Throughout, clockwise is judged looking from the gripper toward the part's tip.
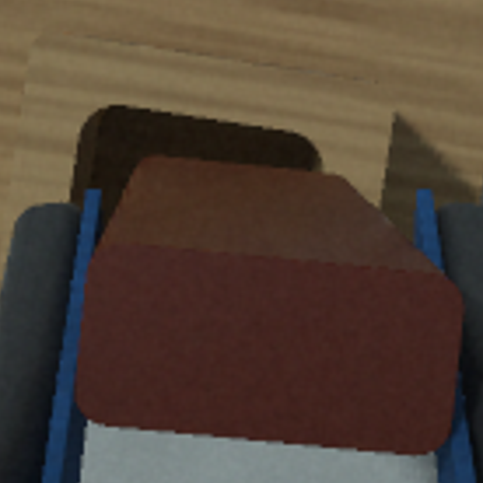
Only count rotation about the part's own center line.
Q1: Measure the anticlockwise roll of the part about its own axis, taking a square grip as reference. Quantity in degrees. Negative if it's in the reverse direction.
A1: -6
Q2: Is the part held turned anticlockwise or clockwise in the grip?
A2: clockwise
